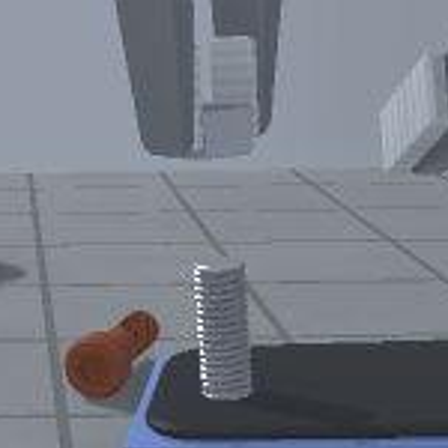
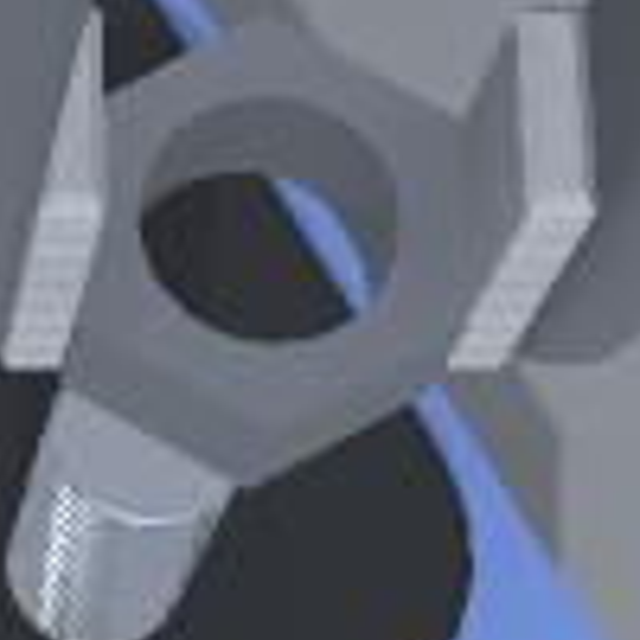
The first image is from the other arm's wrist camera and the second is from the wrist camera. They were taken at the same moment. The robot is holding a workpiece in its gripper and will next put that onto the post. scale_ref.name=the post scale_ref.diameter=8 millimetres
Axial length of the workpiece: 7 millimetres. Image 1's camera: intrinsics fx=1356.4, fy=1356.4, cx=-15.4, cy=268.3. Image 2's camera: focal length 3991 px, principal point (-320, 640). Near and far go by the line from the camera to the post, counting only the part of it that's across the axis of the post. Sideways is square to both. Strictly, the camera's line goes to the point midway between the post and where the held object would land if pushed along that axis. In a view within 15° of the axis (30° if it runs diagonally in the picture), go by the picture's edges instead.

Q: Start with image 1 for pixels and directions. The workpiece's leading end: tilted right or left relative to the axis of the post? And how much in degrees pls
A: left, 1 degree
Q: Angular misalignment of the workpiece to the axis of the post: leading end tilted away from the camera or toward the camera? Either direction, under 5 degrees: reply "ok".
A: ok
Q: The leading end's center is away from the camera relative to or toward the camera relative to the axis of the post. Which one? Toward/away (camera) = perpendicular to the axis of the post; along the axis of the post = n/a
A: toward
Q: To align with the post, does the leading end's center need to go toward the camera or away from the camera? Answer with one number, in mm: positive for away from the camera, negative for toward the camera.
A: 0.8
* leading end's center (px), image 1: (208, 153)
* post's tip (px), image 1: (219, 261)
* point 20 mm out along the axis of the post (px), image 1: (211, 131)
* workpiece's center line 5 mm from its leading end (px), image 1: (207, 119)
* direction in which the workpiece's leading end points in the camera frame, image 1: [0.08, 0.98, 0.21]
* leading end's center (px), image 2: (241, 289)
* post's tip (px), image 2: (153, 429)
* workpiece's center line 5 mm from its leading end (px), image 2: (262, 238)
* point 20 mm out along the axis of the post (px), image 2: (225, 259)
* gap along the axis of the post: 16.8 mm
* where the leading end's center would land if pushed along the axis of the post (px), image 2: (179, 429)
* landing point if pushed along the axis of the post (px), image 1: (215, 263)
